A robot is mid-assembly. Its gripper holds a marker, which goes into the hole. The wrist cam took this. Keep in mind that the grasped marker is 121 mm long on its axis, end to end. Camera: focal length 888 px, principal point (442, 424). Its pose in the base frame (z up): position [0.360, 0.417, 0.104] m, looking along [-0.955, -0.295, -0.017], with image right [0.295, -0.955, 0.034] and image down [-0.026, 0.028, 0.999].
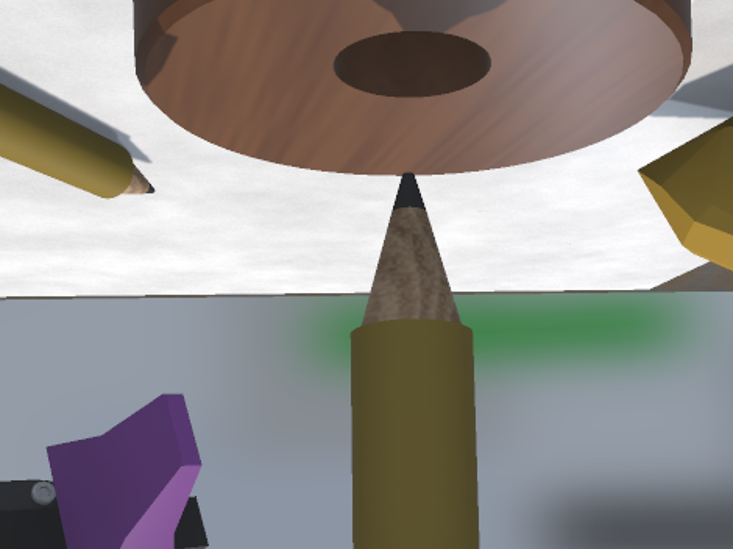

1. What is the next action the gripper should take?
Tilt the marker's rear end 7 degrees further from the camera, pivoting on its leading end. Then guide it straight in.
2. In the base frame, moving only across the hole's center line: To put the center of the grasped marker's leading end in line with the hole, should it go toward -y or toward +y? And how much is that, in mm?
-y, 1.3 mm
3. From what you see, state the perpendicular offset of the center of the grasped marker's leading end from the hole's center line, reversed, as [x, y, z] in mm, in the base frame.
[-0.1, -1.3, 0.0]
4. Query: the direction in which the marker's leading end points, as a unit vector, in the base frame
[-0.11, -0.04, -0.99]
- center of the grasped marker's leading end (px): (408, 174)
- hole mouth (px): (412, 67)
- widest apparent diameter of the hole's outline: 158 px
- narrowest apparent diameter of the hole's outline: 66 px
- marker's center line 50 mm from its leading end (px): (415, 493)
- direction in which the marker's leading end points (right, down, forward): [-0.03, -0.99, 0.14]
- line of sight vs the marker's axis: 66 degrees
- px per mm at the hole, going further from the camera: 2.7
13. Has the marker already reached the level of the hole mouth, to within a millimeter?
no
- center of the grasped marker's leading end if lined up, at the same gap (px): (416, 175)
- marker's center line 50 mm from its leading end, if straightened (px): (419, 493)
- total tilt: 7 degrees
